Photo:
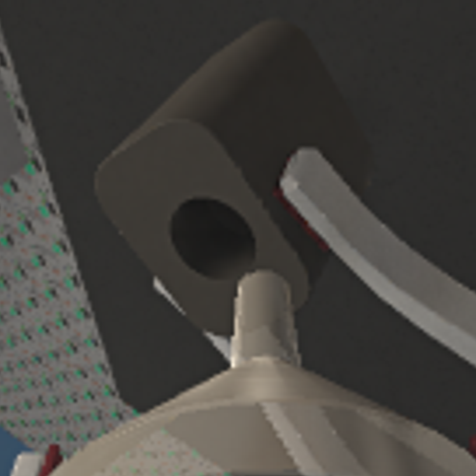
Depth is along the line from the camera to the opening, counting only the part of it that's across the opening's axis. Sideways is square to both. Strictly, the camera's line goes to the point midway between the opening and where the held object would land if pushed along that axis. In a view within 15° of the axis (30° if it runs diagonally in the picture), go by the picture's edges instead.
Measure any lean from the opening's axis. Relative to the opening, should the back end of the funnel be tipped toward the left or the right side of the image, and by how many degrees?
Toward the left side, 17 degrees

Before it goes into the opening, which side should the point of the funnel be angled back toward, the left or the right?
It should be angled back toward the right.

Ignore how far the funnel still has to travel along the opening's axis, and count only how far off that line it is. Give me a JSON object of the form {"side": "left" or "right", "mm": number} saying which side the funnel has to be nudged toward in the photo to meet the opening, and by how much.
{"side": "left", "mm": 13.0}
